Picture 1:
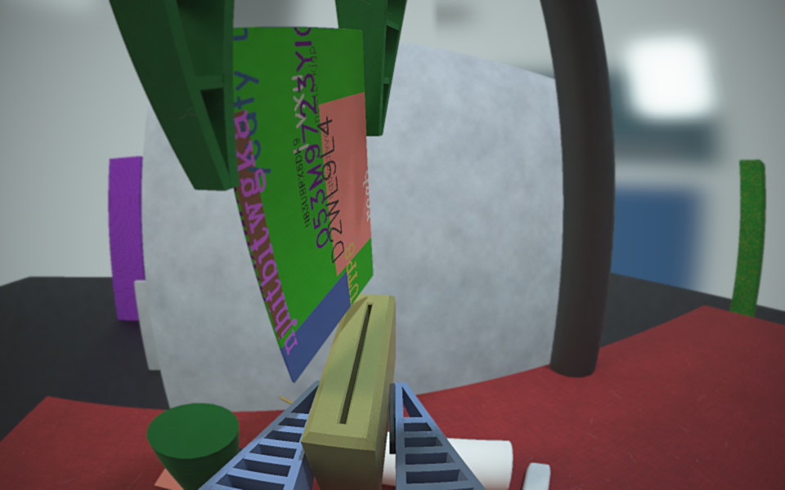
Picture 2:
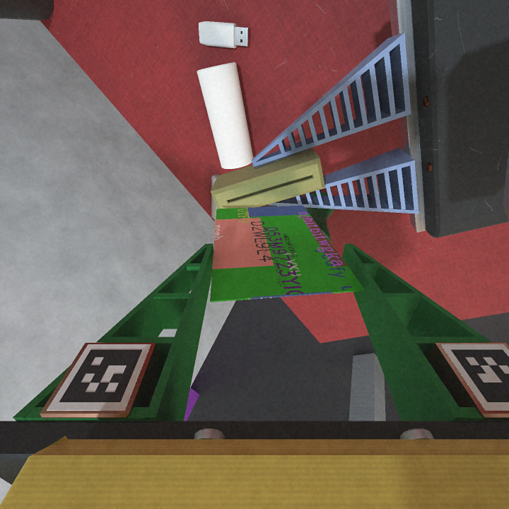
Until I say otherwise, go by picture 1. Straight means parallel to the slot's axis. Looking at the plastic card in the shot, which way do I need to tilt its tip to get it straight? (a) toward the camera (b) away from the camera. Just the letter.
a
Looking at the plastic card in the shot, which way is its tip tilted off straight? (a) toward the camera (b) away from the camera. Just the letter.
b
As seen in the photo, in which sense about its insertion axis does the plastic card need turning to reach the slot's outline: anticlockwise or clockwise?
anticlockwise
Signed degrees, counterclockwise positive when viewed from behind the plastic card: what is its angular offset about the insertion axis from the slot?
-17
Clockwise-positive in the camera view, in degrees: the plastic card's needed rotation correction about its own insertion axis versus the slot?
-17°
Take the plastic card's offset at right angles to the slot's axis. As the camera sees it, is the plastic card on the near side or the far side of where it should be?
the far side
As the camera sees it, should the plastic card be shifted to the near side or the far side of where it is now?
the near side
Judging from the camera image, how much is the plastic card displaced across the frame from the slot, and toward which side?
5.3 mm toward the left
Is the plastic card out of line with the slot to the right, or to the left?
left
